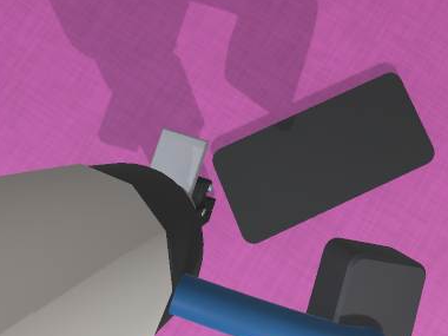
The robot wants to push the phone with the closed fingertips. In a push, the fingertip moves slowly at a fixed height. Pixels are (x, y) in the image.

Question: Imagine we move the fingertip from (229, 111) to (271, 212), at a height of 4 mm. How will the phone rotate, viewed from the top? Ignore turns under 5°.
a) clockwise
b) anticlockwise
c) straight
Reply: b
